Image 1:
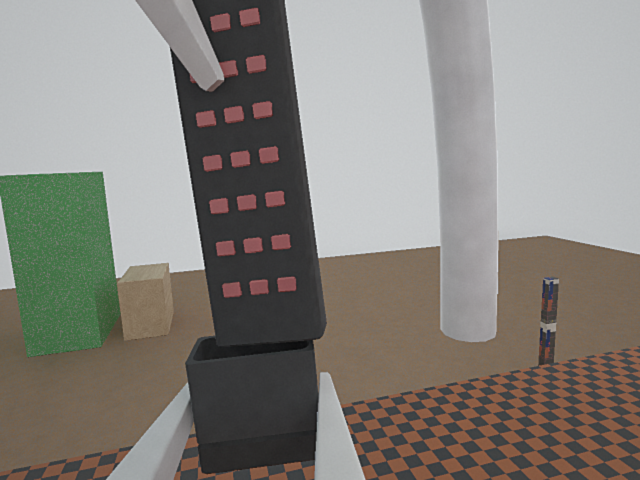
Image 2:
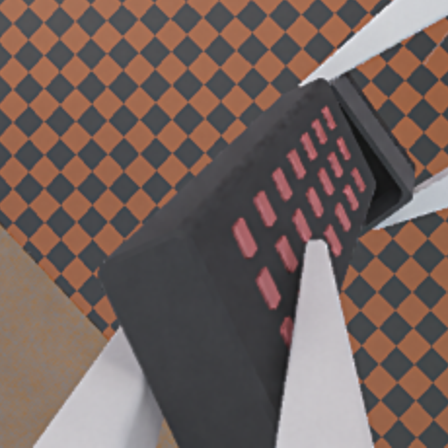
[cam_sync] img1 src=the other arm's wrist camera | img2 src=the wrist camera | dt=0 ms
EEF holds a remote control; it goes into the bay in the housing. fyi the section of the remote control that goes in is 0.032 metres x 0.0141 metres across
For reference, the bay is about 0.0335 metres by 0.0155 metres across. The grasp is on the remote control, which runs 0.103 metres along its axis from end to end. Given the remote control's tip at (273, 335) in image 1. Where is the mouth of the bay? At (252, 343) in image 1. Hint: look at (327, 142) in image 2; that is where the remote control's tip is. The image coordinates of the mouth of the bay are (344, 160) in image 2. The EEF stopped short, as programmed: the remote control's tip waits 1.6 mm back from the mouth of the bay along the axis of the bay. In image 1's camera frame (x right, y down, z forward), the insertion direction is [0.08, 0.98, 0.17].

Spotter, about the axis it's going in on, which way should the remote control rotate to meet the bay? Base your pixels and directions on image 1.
Counterclockwise
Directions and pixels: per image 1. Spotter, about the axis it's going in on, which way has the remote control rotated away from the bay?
Clockwise
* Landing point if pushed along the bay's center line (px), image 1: (274, 340)
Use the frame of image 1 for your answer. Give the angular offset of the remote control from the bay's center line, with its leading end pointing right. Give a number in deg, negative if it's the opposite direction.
1.8
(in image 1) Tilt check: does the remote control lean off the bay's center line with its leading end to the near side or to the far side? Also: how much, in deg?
Near side, 4.5°
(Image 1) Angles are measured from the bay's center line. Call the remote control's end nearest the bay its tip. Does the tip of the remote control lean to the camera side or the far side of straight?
It leans to the camera side, by 4.5°.
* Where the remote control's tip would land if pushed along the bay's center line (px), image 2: (328, 140)
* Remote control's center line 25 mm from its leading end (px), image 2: (308, 172)
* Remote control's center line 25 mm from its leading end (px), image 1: (262, 255)
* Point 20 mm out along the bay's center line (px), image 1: (245, 279)
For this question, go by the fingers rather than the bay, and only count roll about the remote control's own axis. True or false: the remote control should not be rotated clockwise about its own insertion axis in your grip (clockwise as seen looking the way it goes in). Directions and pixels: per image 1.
False
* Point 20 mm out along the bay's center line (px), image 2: (334, 179)
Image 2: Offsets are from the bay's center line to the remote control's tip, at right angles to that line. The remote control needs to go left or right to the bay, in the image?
Right
